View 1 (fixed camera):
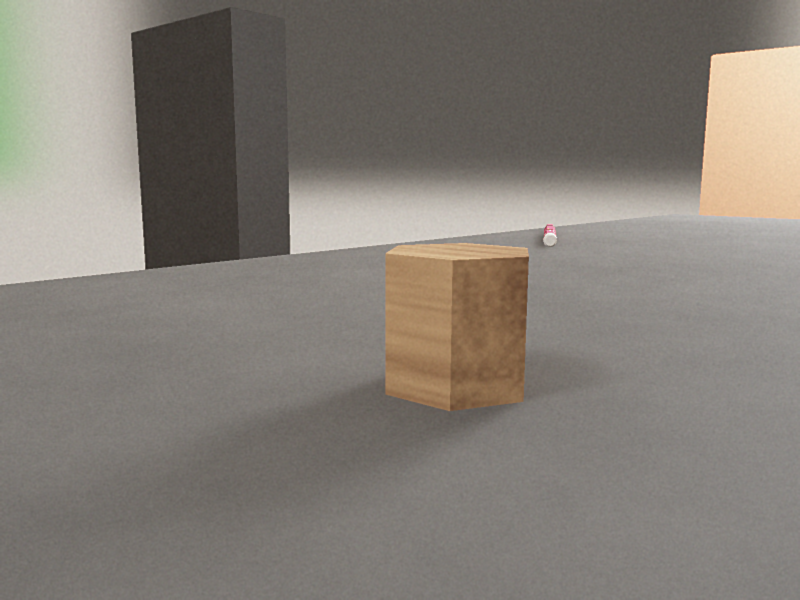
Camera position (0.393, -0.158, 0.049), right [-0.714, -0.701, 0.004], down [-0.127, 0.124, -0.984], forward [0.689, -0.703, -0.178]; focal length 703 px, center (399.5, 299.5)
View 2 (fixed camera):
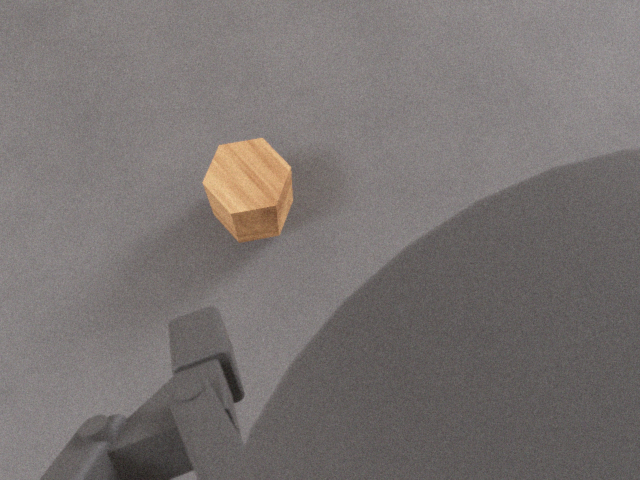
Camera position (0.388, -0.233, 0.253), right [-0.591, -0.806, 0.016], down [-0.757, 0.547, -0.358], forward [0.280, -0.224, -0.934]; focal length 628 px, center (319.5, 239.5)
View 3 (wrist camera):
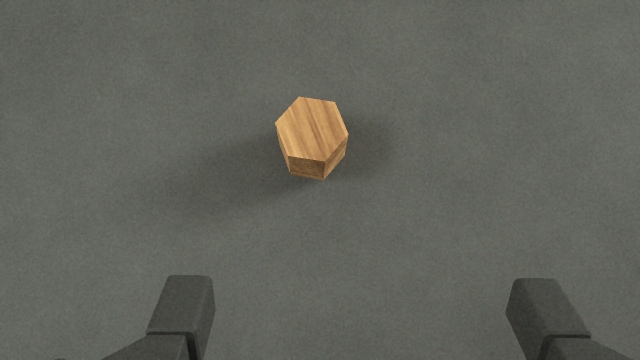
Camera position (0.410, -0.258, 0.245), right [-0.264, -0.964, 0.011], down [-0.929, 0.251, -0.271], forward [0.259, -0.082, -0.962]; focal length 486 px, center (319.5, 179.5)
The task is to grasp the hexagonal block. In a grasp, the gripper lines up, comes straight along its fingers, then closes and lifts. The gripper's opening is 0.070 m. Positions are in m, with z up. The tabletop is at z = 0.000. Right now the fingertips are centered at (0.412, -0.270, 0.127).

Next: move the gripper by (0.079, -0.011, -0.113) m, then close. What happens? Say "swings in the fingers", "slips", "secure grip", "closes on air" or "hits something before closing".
secure grip

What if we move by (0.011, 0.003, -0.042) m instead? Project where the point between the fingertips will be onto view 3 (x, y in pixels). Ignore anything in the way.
(331, 268)

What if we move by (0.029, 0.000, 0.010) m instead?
(330, 172)

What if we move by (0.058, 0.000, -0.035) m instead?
(303, 129)

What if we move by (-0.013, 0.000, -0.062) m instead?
(355, 339)

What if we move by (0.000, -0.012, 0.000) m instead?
(411, 281)

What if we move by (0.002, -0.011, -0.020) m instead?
(390, 280)

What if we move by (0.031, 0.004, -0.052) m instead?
(313, 218)
